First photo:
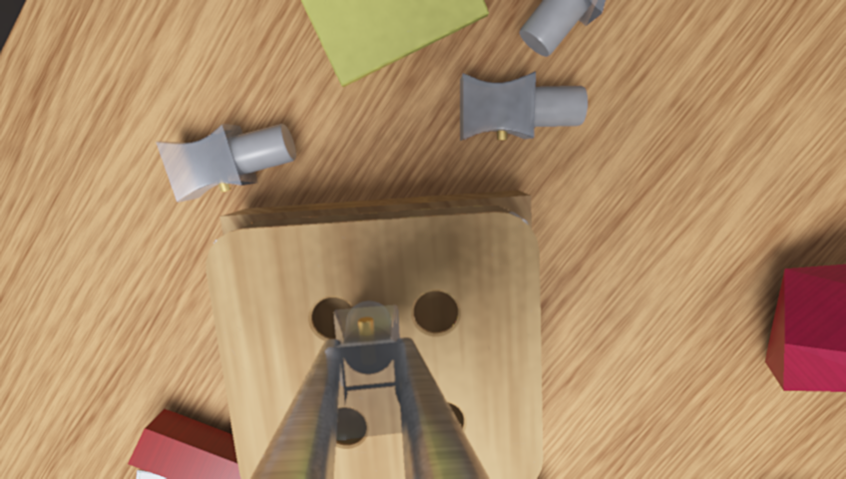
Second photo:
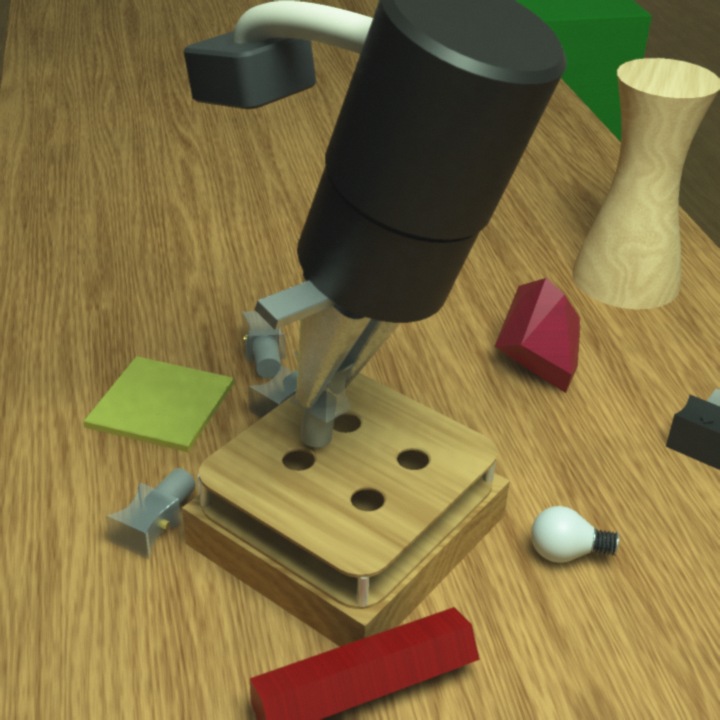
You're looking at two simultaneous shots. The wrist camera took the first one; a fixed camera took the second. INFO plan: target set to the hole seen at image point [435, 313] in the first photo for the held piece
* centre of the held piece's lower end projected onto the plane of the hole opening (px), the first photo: (370, 317)
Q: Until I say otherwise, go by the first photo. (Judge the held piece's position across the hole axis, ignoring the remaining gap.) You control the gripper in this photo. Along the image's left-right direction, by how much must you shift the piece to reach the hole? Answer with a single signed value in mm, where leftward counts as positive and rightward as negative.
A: -22 mm
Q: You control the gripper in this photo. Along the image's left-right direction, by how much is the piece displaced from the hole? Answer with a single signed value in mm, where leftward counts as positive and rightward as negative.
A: +22 mm
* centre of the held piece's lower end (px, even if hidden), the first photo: (368, 321)
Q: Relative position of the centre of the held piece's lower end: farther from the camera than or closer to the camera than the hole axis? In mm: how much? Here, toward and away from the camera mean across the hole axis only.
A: 5 mm farther
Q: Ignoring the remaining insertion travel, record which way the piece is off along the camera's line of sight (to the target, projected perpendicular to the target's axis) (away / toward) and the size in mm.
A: Away, 5 mm
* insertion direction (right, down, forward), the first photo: [0.01, -0.20, 0.98]
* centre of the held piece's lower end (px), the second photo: (316, 438)
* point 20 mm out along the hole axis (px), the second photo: (346, 389)
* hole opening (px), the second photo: (345, 421)
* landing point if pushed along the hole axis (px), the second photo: (316, 444)
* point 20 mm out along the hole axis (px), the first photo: (437, 335)
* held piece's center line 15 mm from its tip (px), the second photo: (319, 412)
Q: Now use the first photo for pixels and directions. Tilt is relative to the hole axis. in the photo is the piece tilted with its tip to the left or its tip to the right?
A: left
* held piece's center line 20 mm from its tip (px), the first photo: (369, 346)
